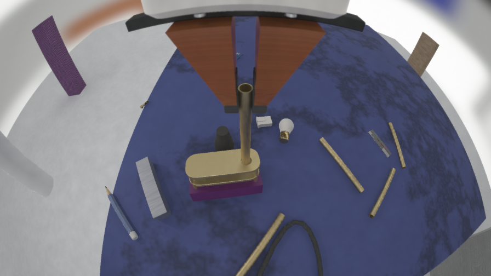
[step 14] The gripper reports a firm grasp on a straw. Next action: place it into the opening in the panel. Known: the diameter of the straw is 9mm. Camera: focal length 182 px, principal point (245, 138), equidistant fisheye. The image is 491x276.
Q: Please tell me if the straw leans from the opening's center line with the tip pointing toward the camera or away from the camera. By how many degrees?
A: Away, 12°
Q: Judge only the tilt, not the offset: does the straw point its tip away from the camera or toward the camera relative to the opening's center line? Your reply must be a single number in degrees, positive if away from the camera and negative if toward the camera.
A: 12
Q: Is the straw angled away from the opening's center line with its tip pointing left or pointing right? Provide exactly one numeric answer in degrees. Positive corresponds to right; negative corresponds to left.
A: 0
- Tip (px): (245, 161)
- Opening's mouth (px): (246, 160)
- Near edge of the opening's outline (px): (246, 165)
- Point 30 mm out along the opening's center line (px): (246, 141)
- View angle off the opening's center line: 37°
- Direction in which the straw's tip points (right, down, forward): [0.00, 0.54, 0.84]
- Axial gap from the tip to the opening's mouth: 0.1 cm
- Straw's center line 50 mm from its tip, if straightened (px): (245, 126)
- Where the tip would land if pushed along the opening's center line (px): (245, 161)
